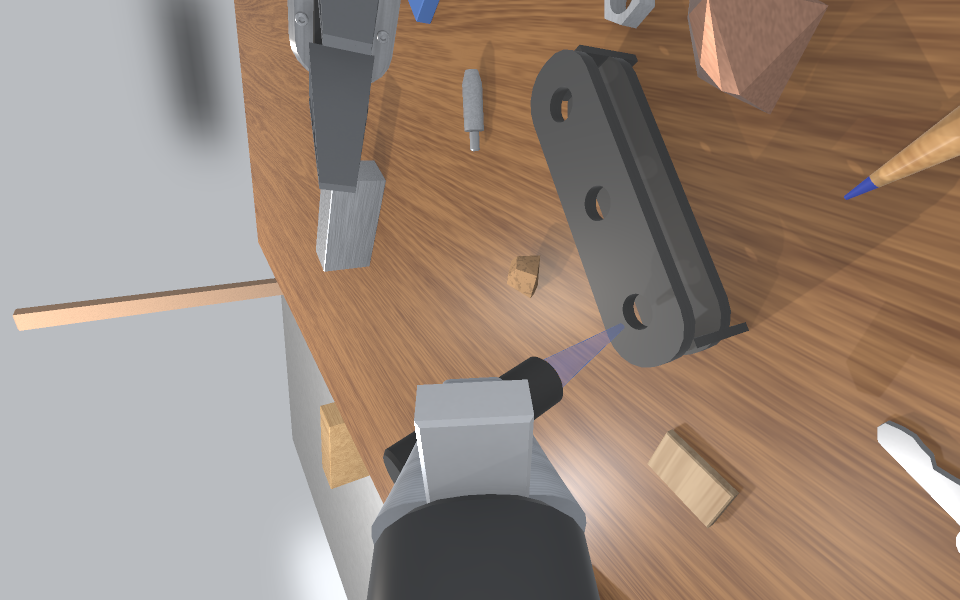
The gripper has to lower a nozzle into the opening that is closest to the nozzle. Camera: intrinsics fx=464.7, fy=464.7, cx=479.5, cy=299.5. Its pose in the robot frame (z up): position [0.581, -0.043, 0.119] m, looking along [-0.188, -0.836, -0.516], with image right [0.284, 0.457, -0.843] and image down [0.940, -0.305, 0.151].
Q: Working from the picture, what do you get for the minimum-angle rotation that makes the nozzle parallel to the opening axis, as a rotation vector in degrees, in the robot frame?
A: [-4, -14, 0]
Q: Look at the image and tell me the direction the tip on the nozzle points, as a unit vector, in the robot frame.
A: [-0.25, 0.06, -0.97]
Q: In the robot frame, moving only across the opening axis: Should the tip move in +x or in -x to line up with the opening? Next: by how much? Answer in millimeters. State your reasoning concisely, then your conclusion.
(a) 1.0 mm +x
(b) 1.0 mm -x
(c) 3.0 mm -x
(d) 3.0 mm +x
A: Move down in the image ≈ -3.2 mm, along [1.00, -0.08, 0.00]
Move away from the camera ≈ -2.0 mm, along [-0.08, -1.00, 0.00]
x: -3.2 × 1.0 + -2.0 × -0.08 = -3.0 mm
Answer: c
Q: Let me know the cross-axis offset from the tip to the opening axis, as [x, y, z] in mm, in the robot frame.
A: [-3.1, 2.2, 0.0]
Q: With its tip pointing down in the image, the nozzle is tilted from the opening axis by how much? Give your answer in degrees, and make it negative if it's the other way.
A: -15
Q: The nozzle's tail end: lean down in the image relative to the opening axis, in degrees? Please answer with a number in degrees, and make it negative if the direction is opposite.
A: 15
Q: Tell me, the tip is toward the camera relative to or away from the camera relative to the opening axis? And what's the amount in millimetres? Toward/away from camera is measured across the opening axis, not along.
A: Away, 2.0 mm
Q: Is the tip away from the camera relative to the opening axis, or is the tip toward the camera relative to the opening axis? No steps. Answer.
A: Away
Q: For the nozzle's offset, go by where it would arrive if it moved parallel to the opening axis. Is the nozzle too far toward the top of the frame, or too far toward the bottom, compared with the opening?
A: Too far toward the bottom
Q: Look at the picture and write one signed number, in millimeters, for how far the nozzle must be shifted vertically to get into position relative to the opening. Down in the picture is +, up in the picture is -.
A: -3.2 mm
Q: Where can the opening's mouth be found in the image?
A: (637, 311)
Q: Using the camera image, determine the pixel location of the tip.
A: (621, 326)
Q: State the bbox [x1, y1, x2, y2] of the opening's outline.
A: [622, 293, 652, 329]
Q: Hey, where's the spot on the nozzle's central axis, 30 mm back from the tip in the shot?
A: (556, 370)
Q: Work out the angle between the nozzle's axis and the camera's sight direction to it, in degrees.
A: 48°
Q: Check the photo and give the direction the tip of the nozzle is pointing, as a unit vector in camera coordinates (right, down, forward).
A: [0.77, -0.40, 0.49]
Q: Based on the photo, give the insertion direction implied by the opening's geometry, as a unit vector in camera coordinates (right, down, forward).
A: [0.84, -0.15, 0.52]
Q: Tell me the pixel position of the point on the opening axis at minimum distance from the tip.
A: (623, 315)
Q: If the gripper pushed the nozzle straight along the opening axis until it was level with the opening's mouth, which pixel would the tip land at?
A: (635, 322)
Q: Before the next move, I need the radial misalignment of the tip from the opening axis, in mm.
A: 3.8 mm
